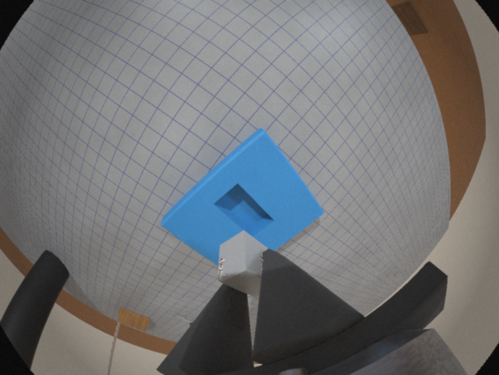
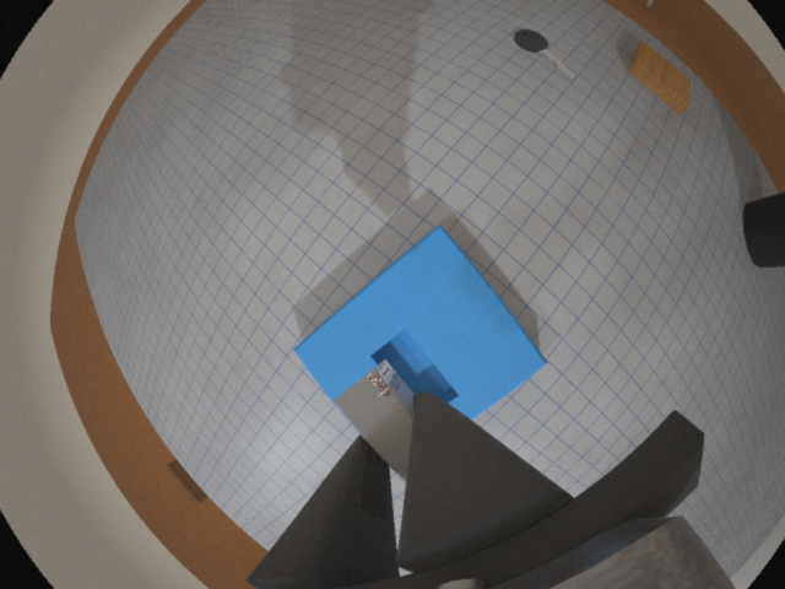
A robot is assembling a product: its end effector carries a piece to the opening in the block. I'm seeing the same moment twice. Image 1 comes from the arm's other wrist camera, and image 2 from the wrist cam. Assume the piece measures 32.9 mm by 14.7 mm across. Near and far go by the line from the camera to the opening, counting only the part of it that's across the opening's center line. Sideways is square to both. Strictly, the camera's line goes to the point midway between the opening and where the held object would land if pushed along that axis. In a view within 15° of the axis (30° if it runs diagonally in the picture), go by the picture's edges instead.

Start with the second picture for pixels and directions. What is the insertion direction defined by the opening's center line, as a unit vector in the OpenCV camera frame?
[0.17, -0.02, 0.99]

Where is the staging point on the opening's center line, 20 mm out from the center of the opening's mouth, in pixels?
x=407, y=392

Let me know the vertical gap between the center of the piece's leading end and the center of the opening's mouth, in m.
0.0376 m

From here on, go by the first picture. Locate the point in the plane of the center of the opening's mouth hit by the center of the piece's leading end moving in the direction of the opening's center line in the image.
x=245, y=212

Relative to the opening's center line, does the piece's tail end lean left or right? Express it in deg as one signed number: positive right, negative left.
-6.1

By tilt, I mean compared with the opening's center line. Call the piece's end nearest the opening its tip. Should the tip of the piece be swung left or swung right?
It should be swung left.

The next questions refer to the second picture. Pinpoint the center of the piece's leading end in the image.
x=400, y=411

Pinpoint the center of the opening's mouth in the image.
x=414, y=376

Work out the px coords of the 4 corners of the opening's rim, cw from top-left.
x=370, y=355, x=405, y=328, x=459, y=395, x=422, y=419

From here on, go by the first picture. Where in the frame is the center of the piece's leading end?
x=254, y=253

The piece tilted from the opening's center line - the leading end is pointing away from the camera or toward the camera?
toward

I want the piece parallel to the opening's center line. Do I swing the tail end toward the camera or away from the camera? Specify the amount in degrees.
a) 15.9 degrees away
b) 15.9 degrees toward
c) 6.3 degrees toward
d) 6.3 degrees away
c

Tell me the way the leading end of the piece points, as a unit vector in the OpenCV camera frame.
[-0.08, -0.53, 0.85]

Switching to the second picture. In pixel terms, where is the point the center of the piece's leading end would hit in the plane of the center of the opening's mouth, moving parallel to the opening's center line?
x=414, y=376

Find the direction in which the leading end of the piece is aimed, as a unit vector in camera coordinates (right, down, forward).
[0.08, 0.10, 0.99]

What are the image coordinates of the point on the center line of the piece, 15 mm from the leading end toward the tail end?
x=396, y=428

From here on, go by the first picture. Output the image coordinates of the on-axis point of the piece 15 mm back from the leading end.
x=257, y=279

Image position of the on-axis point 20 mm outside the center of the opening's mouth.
x=249, y=231

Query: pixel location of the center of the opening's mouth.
x=245, y=212

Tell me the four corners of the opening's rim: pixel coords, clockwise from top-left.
x=213, y=203, x=237, y=183, x=274, y=220, x=252, y=237
